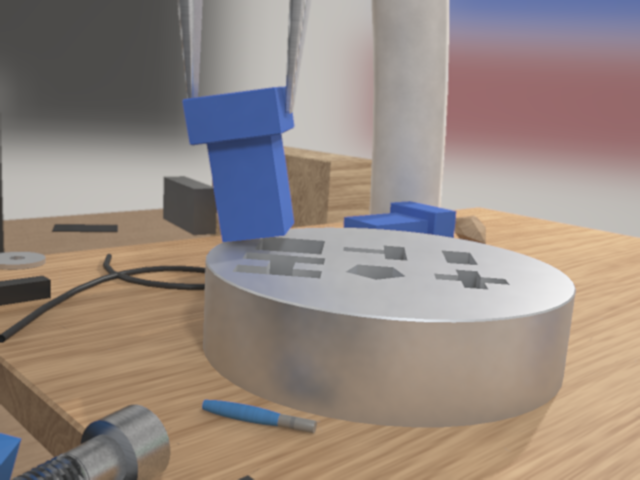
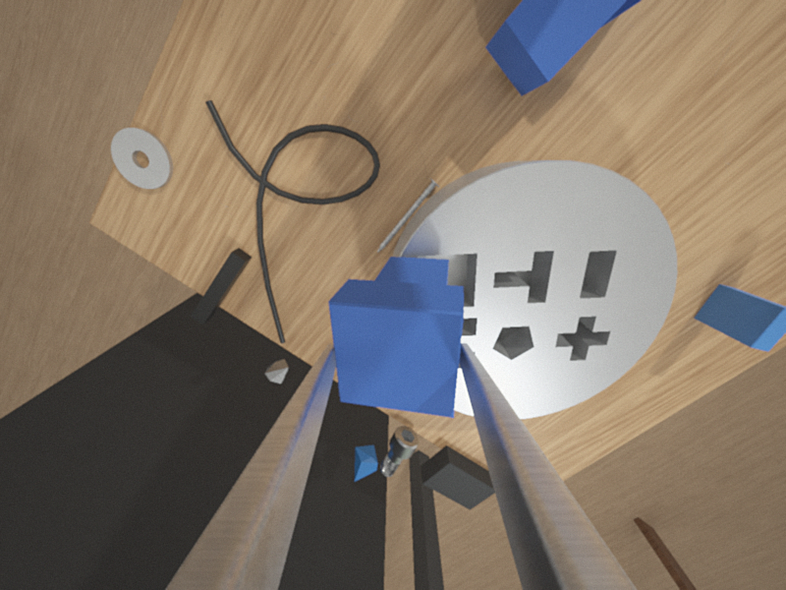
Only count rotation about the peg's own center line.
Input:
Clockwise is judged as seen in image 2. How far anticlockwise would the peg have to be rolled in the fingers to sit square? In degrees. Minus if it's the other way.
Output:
0
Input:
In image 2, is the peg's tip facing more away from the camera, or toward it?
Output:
Away
